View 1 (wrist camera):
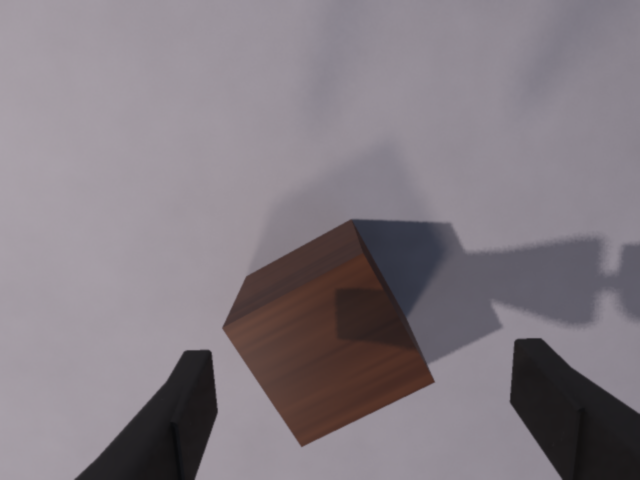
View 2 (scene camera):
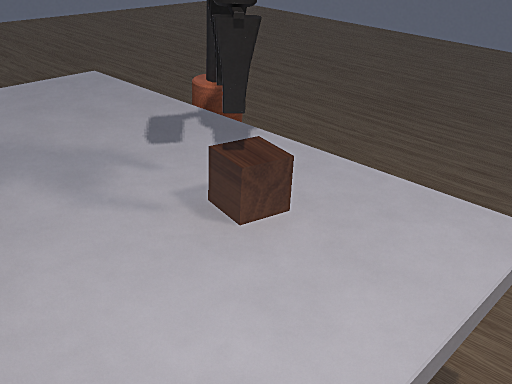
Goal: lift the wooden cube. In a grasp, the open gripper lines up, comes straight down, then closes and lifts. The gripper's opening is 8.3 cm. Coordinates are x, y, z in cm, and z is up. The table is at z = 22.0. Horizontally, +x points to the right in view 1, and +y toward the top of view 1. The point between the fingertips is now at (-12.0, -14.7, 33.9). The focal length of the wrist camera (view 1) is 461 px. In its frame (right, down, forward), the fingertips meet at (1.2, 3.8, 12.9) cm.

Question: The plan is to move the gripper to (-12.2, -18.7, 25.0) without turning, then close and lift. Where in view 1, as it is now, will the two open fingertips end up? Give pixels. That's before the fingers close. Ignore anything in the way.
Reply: (254, 356) and (424, 350)

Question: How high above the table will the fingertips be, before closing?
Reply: 3.0 cm

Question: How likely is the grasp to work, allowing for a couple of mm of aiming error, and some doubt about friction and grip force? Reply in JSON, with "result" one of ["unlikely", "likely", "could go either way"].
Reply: {"result": "likely"}
